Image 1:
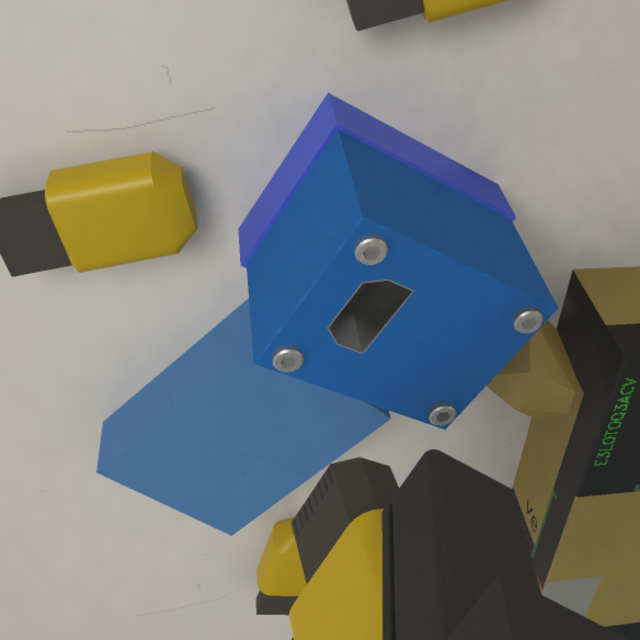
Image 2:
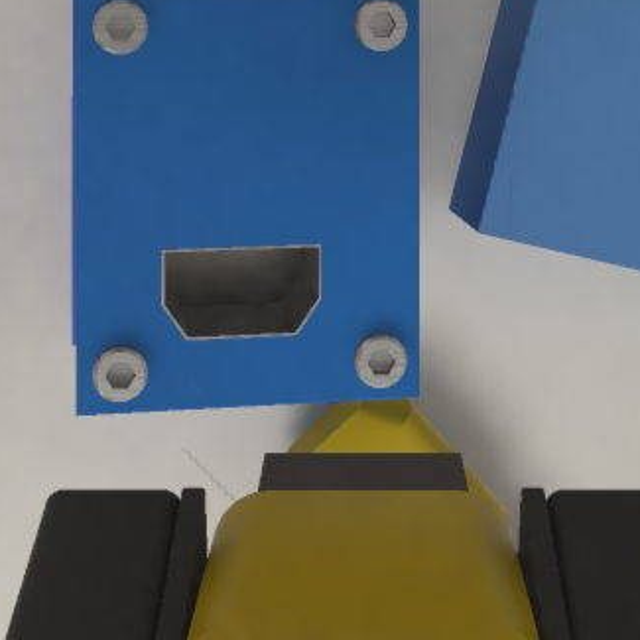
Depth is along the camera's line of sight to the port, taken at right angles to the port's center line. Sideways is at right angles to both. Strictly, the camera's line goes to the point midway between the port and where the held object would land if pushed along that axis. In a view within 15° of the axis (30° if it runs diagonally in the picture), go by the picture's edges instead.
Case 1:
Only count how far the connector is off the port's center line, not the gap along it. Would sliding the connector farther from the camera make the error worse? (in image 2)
Yes
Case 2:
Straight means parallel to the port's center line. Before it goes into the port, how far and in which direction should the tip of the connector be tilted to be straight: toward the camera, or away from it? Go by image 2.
5° toward the camera
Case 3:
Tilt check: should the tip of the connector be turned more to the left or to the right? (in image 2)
left
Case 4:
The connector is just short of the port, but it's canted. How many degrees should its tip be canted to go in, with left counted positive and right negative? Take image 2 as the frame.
+9°
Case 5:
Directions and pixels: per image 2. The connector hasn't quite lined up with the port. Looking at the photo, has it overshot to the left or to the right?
It has overshot to the right.
